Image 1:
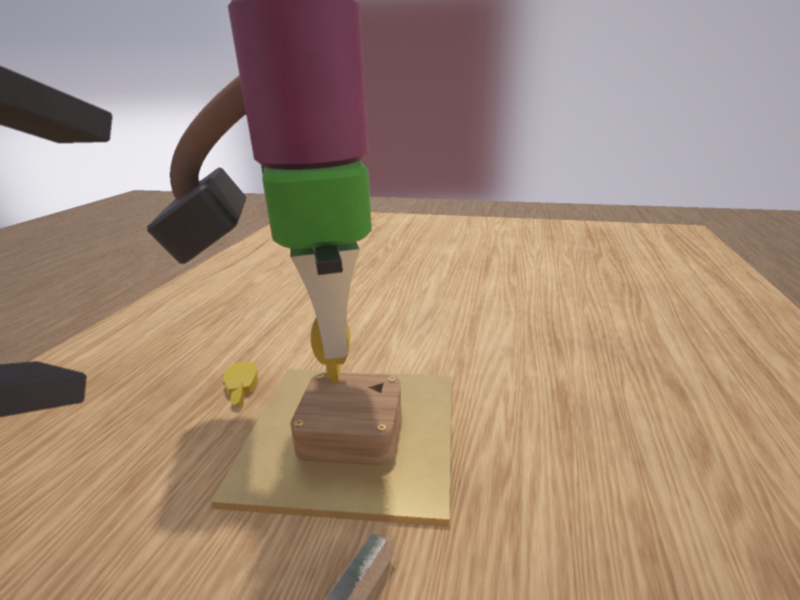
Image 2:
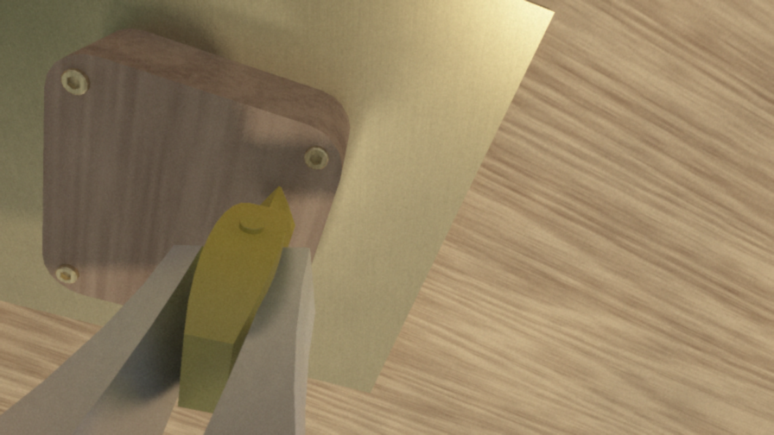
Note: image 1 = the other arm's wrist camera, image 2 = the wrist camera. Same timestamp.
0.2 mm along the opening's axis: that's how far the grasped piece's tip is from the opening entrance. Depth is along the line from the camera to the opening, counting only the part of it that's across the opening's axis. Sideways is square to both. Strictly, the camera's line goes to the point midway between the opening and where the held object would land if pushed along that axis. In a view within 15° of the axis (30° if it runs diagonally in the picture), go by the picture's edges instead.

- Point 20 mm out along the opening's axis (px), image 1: [375, 358]
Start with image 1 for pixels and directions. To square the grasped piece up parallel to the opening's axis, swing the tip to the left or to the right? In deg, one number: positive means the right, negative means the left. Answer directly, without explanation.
-1
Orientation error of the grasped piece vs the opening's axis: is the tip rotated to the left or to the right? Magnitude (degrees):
1° right
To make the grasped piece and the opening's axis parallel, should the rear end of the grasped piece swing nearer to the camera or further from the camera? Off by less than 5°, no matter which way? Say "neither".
neither
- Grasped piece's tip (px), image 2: [279, 197]
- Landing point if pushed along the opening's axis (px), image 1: [336, 382]
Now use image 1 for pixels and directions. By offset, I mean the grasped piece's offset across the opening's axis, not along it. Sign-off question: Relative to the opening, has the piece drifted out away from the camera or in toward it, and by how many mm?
Out away from the camera, 9 mm
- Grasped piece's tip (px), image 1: [336, 382]
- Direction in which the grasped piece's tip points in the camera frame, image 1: [0.04, 0.90, 0.44]
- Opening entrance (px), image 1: [377, 387]
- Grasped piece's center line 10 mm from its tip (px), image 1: [334, 368]
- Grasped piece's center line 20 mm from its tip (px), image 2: [254, 256]
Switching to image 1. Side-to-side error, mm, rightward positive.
-24 mm
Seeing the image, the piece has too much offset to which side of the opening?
The left
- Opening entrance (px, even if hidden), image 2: [237, 289]
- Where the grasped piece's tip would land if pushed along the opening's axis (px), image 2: [279, 197]
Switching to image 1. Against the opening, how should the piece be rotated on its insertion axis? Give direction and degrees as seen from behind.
Clockwise 4°
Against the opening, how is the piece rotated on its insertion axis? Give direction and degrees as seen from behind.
Anticlockwise 4°
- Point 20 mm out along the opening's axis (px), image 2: [209, 357]
